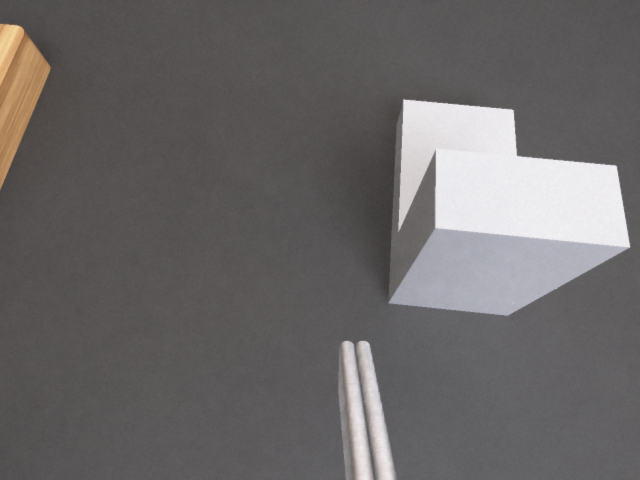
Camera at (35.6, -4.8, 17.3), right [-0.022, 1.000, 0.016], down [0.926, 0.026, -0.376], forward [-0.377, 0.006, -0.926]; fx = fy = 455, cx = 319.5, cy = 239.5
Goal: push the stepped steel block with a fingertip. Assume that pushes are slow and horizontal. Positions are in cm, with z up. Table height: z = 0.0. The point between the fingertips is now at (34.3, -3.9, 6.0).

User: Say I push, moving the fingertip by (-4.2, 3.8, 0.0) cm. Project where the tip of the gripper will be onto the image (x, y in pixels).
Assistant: (491, 212)

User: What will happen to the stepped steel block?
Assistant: It slides along with almost no turn.

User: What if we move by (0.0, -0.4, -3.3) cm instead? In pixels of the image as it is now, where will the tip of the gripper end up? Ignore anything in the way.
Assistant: (332, 379)

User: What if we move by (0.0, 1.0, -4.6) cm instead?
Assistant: (371, 383)

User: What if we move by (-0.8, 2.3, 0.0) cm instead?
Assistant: (444, 335)

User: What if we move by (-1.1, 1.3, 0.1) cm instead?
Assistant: (405, 322)
